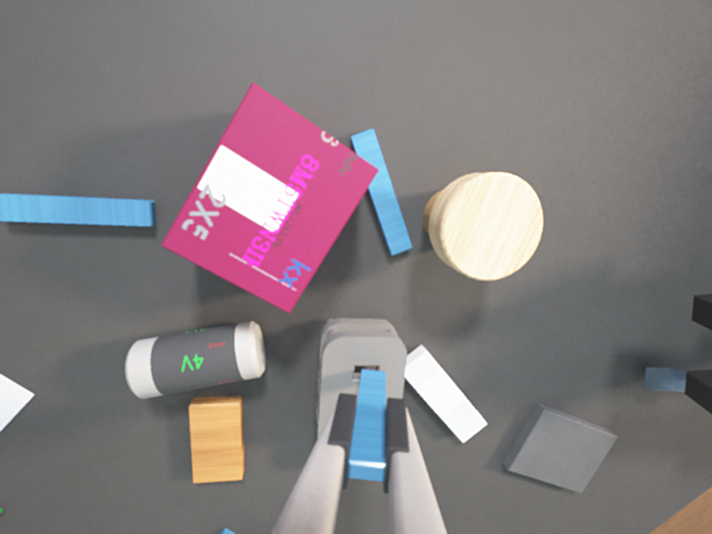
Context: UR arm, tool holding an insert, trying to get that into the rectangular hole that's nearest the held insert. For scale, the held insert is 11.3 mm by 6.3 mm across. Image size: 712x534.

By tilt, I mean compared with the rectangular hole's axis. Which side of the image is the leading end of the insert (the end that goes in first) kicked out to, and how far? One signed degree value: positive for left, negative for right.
-12°
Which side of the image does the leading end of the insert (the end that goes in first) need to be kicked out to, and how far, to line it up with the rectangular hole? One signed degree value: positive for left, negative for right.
12°
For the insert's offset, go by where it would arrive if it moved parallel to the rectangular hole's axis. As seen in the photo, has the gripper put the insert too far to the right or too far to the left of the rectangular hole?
It has put it too far to the right.
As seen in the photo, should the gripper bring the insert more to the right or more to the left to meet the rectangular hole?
It should bring it more to the left.
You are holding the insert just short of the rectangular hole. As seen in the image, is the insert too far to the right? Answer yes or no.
Yes
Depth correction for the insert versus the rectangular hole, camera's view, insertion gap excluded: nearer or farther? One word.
nearer
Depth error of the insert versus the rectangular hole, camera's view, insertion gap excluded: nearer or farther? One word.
farther
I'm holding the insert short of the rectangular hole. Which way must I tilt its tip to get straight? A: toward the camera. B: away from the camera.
A
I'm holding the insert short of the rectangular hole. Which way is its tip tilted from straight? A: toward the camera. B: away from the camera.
B
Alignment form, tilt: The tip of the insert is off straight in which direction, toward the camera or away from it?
The tip is off straight by 6° away from the camera.
